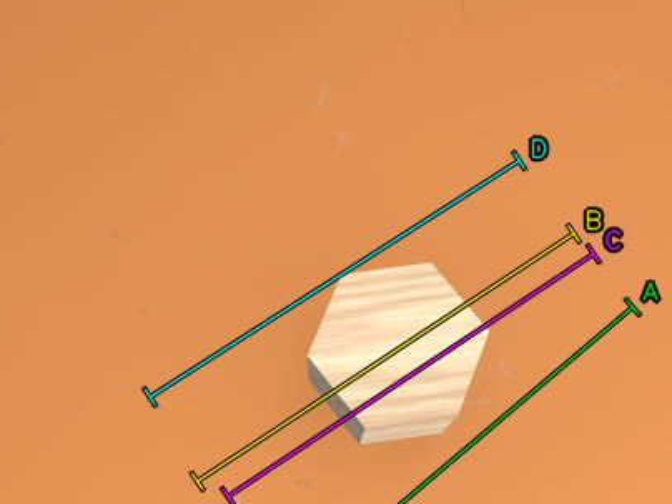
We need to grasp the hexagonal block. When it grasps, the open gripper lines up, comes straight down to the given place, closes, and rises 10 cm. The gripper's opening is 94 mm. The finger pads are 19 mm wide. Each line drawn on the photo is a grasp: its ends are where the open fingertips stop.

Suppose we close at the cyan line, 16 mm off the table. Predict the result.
It slips out as the fingers close.
